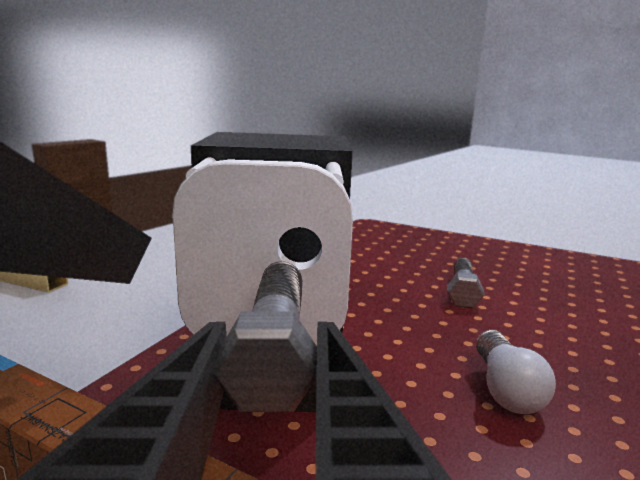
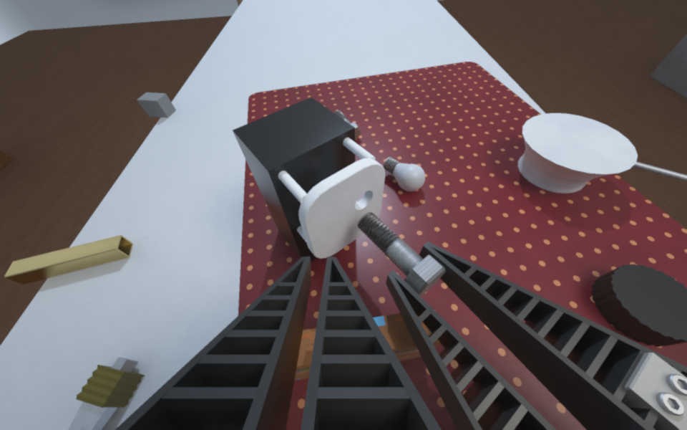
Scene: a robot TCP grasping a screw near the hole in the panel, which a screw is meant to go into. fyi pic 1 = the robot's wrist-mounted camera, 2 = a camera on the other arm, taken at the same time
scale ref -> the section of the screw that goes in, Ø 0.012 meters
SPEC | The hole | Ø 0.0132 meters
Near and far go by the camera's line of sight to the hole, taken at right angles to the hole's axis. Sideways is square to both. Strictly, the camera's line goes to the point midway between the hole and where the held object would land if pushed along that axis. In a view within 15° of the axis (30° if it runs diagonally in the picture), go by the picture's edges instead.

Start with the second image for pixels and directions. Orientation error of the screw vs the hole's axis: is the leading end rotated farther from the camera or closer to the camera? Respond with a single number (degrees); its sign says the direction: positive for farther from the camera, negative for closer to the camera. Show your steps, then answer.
If it were straight, the screw would be seen about 64° from end-on
It's seen about 64° from end-on
Its rear end leans 64 - 64 = 0°
Answer: 0

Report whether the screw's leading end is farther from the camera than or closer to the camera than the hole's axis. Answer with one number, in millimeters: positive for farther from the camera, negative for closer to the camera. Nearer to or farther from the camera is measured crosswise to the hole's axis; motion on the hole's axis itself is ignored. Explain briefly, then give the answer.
The second image: leading end at (364, 219), hole at (364, 200)
The first image: leading end at (282, 279), hole at (299, 248)
Let g be the gap along the axis, d the offset away from the second image's camera, and s the offset downward in the second image
s ≈ 7.5 mm
In the second image it looks 7.6 mm out along the axis: 0.88 g + 0.48 d - 0.01 s = 7.6
In the first image it looks 9.5 mm out along the axis: 0.33 g + 0.8 d + 0.51 s = 9.5
Solving: g = 6.3 mm, d = 4.5 mm
Answer: 4.5

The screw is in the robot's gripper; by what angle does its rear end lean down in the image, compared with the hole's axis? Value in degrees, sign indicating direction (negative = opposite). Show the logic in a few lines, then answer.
Leading end at (364, 219)
30 mm back along its center line: (403, 257)
If it were straight, that would be at (403, 257)
The difference has a component of 0.0 px up in the image
At about 1.99 px/mm, that's 0.0 / 1.99 = 0.0 mm
Its rear end leans asin(0.0 / 30) = 0° that way
Answer: 0

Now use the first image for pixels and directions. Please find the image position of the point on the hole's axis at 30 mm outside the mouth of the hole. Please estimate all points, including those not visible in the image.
(294, 290)

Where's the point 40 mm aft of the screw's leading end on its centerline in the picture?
(268, 353)

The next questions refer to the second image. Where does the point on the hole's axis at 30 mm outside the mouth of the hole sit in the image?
(403, 235)

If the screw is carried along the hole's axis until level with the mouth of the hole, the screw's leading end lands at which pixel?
(357, 212)

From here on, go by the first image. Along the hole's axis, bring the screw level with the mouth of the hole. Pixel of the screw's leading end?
(283, 271)
